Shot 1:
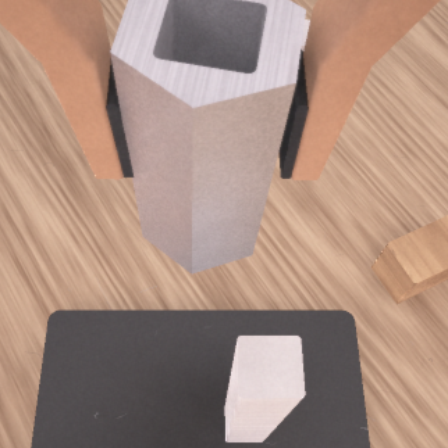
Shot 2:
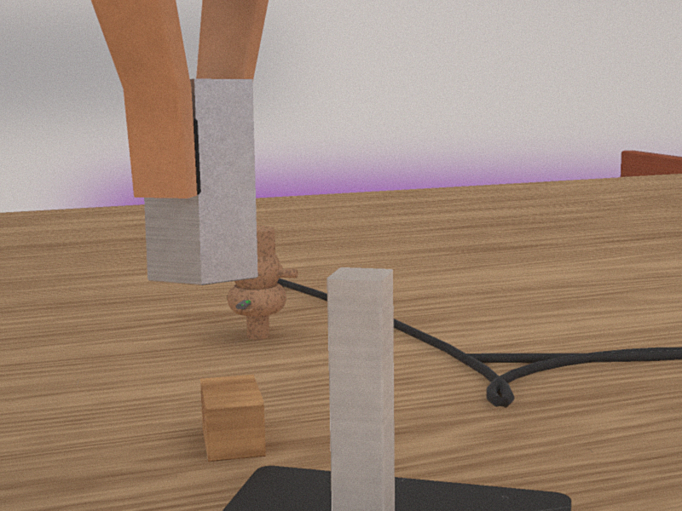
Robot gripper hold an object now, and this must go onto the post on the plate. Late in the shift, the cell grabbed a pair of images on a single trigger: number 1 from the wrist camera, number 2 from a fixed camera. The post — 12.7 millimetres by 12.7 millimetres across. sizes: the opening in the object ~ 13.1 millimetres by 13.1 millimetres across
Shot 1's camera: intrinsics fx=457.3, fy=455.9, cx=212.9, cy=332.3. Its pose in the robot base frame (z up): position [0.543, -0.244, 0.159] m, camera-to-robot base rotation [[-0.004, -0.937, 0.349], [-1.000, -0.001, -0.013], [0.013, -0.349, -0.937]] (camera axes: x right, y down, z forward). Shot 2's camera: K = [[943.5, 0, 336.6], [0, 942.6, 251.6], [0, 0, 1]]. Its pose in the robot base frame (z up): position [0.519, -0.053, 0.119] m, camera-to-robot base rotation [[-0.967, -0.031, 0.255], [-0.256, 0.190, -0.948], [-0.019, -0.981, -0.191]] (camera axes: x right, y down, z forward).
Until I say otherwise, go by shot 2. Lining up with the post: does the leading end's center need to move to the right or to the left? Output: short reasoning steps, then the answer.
Leading end at (204, 274), post at (360, 274)
Gap along the axis ≈ 1.6 mm
Pushed straight on, it lands at (204, 281)
Its miss has a component of 155.8 px to the left
Scale that way ≈ 4.48 px/mm
Offset = 155.8 / 4.48 = 34.8 mm
Answer: Right

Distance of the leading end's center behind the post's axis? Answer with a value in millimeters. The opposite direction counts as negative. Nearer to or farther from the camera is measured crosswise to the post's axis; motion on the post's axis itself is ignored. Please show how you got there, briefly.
Shot 2: leading end at (204, 274), post at (360, 274)
Shot 1: leading end at (202, 220), post at (270, 366)
Let g be the gap along the axis, d the offset away from shot 2's camera, and s the offset to the right in shot 2
s ≈ -34.8 mm
In shot 2 it looks 0.4 mm out along the axis: 0.98 g + 0.21 d + 0.02 s = 0.4
In shot 1 it looks -26.1 mm across the axis (right is positive): 0.71 d + 0.7 s = -26.1
Solving: g = 1.6 mm, d = -2.5 mm
Answer: -2.5

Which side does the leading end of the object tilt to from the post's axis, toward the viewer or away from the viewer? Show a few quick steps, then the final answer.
If it were straight, the object would be seen about 78° from end-on
It's seen about 80° from end-on
Its top leans 80 - 78 = 2° away from the viewer, so its leading end points toward the viewer
Answer: Toward

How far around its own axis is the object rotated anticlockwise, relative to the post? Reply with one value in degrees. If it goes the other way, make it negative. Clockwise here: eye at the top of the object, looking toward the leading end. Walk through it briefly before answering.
Across its leading end, its midline runs from (156, 270) to (254, 277)
Matched to the post, that would run from (152, 272) to (258, 276)
So it's rolled about 10° clockwise
Answer: -10
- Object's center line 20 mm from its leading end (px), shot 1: (206, 153)
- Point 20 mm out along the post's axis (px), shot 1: (287, 329)
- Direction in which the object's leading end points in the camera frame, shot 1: [-0.05, 0.35, 0.94]
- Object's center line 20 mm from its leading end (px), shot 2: (201, 183)
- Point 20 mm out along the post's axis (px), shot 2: (359, 186)
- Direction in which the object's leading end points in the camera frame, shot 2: [0.01, 0.99, 0.16]
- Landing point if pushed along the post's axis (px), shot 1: (203, 224)

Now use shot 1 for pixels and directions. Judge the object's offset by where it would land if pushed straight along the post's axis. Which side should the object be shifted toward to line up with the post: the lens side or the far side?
the lens side

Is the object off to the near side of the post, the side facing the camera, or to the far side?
far
